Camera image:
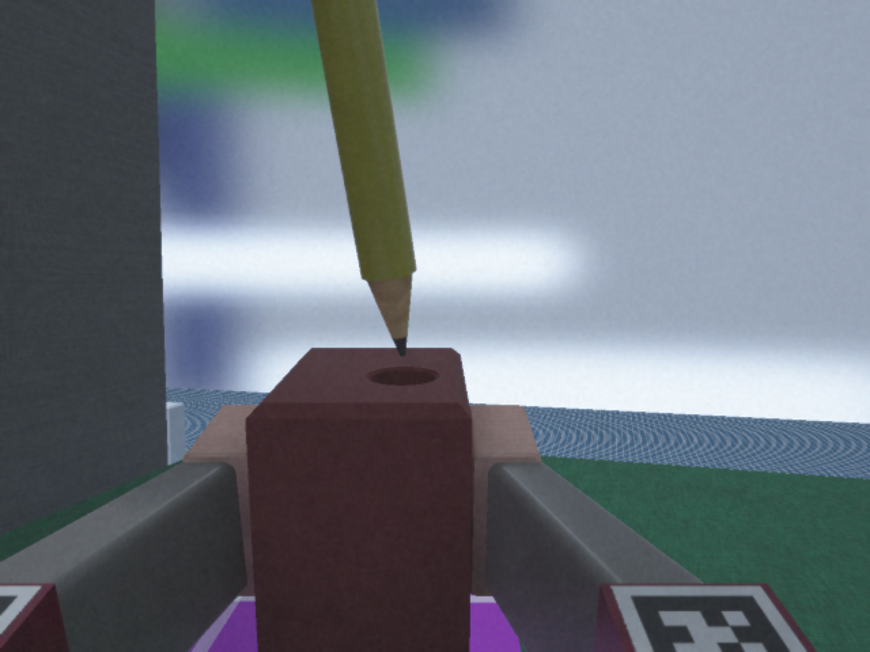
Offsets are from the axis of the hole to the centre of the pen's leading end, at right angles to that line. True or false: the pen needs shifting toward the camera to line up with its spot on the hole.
False
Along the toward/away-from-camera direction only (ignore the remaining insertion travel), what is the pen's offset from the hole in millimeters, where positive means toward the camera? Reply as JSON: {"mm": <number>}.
{"mm": 11.9}
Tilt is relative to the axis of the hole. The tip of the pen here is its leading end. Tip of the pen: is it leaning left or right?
Right.
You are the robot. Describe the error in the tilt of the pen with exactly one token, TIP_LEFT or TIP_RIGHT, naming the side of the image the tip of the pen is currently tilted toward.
TIP_RIGHT
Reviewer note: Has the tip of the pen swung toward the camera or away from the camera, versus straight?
The tip has swung 8° away from the camera.
